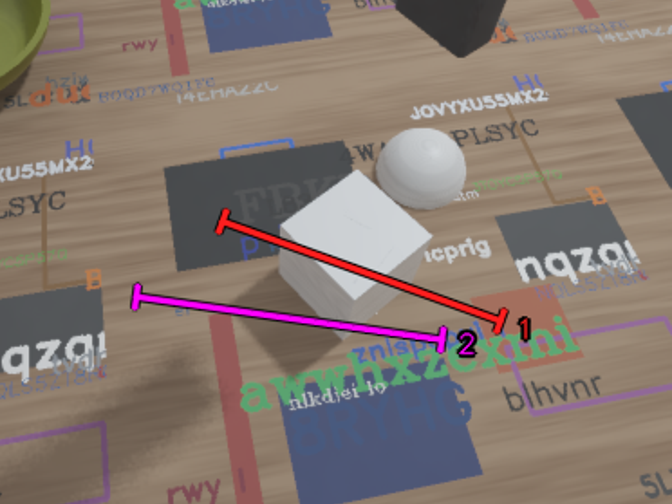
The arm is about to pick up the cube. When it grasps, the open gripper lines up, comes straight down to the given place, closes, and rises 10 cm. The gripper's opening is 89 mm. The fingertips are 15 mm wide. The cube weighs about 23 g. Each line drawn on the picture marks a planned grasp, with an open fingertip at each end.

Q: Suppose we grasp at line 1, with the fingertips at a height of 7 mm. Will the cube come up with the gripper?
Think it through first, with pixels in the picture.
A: Open fingertips: (222, 221) and (500, 321)
Way in: clear.
The fingers overlap it by 22 mm from their tips.
Width at the pads: 39 mm
Once gripped, the pads press on it head-on.
Weight: about 23 g
Center of mass: (350, 256), 1 mm horizontally from the middle of where it's gripped
The pads can hold that.
Answer: Yes.
